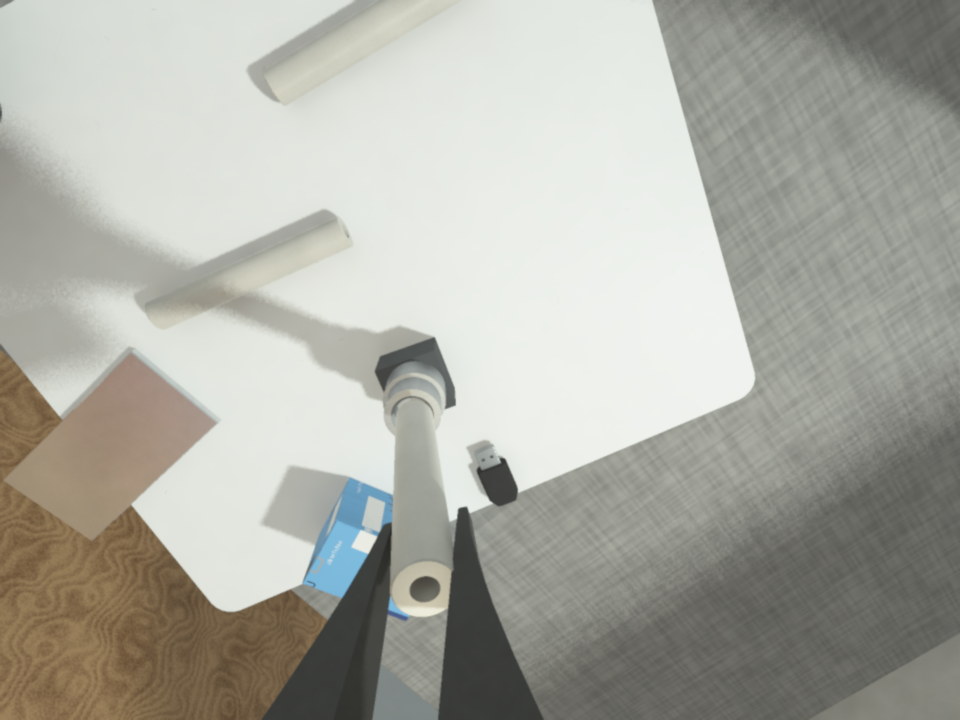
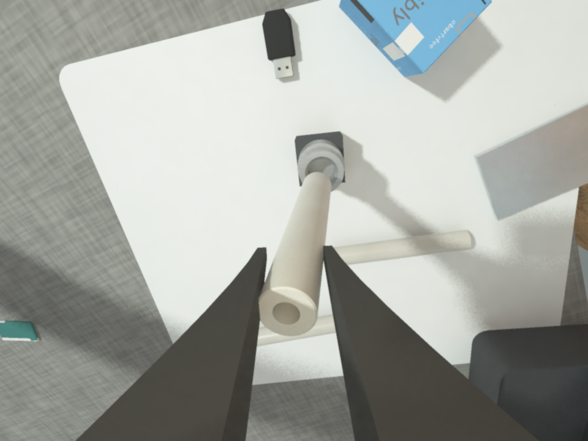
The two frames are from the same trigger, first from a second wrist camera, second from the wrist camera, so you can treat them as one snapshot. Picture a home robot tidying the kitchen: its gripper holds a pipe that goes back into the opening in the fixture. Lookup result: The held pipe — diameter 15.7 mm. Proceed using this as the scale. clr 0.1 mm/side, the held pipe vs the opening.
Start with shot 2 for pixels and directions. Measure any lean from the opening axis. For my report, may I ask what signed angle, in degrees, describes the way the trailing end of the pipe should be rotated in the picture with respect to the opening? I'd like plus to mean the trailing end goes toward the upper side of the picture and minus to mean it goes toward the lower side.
+2°
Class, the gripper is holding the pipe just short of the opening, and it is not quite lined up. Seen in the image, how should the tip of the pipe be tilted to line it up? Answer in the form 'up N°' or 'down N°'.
down 2°
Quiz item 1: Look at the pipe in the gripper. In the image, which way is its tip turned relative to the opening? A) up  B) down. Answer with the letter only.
A
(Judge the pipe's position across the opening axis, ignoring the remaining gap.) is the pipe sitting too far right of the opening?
no
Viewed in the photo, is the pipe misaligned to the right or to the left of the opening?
Left
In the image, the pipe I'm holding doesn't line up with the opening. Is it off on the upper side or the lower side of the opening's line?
lower
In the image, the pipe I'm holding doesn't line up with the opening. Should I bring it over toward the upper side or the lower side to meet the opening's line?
upper
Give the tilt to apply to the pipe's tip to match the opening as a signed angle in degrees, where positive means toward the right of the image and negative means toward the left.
-5°
